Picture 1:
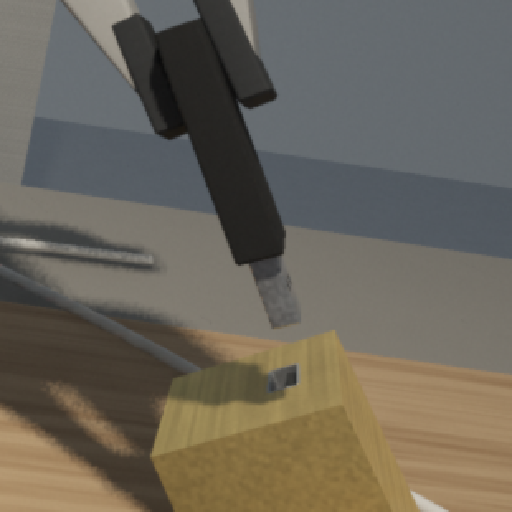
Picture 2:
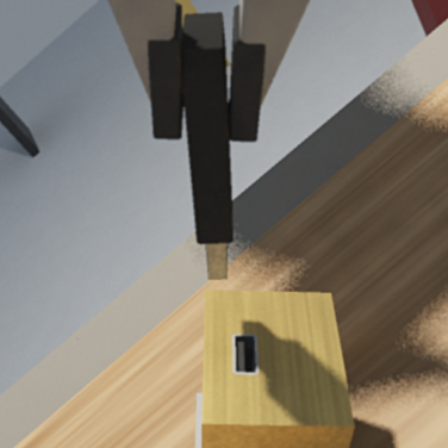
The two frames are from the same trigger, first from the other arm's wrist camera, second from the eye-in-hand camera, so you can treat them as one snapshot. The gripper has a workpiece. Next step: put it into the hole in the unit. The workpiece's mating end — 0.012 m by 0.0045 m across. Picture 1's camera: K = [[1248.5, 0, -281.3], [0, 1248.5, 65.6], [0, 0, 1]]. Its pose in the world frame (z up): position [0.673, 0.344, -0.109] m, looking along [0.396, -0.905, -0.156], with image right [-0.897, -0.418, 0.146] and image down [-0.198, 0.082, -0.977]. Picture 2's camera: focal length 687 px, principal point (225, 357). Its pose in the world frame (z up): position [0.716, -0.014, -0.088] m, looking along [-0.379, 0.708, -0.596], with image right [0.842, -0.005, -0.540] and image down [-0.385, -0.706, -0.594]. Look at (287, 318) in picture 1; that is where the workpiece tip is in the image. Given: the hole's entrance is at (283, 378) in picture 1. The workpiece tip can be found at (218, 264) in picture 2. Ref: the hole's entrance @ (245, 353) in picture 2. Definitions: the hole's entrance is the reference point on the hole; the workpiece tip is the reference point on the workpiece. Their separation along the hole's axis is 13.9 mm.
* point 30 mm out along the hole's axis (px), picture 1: (212, 225)
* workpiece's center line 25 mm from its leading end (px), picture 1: (235, 177)
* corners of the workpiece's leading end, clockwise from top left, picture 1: (274, 312), (300, 306), (300, 323), (272, 330)
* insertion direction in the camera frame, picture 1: [0.39, 0.91, -0.10]
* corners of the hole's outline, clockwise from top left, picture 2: (234, 335), (254, 336), (256, 373), (235, 372)
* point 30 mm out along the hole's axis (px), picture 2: (253, 248)
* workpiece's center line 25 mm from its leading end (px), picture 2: (211, 168)
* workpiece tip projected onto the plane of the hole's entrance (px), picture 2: (216, 309)
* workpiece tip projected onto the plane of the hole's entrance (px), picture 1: (322, 394)

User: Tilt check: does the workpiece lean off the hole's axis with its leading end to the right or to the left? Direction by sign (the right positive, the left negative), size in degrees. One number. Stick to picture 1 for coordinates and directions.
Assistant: -5

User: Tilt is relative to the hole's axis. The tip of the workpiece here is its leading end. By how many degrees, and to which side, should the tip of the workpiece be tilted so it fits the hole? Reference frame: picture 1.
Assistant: 5° to the right

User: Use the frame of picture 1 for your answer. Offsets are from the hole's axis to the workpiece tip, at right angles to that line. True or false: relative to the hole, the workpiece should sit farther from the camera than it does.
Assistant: True

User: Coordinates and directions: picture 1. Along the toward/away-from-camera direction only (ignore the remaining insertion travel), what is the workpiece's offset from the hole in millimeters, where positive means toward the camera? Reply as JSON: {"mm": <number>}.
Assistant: {"mm": 16.3}

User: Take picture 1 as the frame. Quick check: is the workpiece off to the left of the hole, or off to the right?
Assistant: It's off to the right.

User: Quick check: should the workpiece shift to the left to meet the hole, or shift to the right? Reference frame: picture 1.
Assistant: It should shift to the left.

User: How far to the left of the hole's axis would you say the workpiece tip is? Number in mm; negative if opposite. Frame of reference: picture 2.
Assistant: 7.5

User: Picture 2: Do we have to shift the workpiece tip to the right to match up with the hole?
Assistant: yes

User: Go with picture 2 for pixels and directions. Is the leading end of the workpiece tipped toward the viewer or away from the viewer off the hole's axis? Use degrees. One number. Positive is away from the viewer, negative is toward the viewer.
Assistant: 1
